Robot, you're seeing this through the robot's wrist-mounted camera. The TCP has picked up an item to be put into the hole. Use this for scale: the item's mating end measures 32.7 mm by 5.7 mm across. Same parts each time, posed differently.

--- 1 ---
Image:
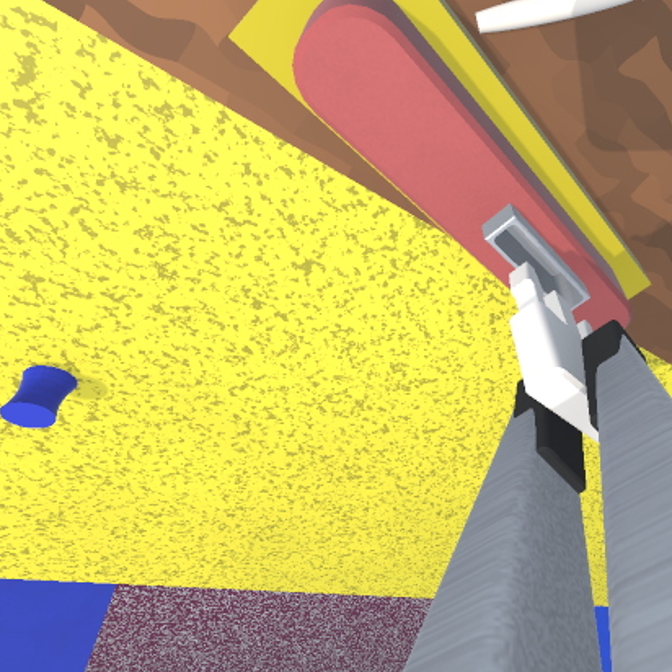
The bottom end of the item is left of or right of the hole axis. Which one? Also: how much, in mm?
0.0 mm
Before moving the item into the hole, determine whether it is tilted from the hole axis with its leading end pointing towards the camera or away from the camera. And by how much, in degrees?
0°
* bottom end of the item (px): (552, 302)
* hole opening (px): (542, 271)

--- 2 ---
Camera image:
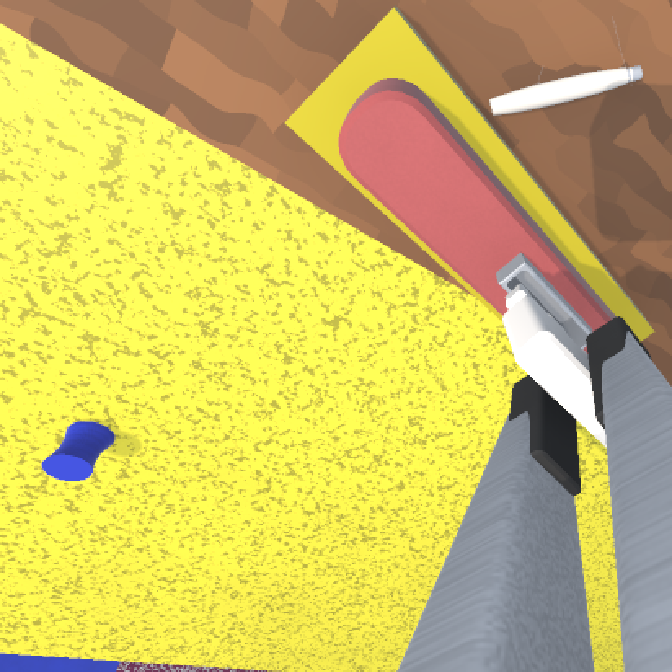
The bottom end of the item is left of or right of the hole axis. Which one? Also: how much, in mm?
2.2 mm left
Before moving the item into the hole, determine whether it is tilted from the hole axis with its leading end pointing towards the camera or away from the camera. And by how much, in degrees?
9° away
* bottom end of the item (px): (548, 328)
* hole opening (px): (551, 313)
